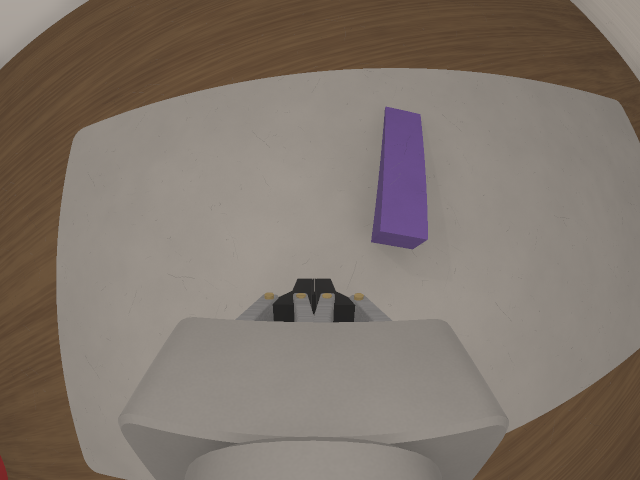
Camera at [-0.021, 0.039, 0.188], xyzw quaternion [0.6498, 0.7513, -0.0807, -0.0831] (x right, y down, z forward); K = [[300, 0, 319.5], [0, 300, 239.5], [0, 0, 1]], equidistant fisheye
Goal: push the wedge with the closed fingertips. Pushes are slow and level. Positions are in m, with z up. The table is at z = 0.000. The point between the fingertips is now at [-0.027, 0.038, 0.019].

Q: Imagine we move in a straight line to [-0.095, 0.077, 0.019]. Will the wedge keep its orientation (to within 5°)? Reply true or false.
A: false
